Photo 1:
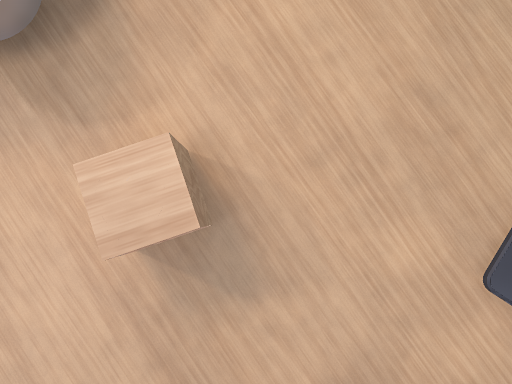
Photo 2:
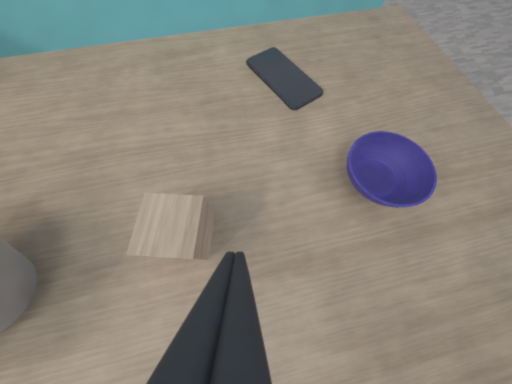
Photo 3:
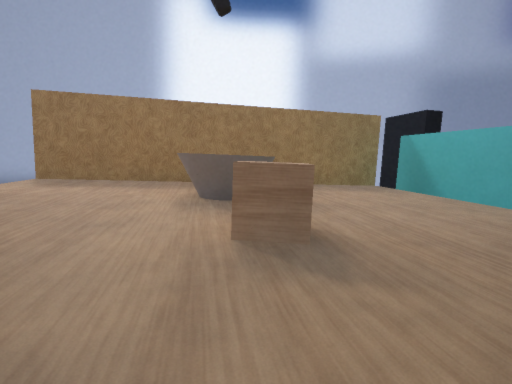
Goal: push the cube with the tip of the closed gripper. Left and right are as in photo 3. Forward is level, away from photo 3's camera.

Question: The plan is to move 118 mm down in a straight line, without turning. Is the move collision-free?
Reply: Yes
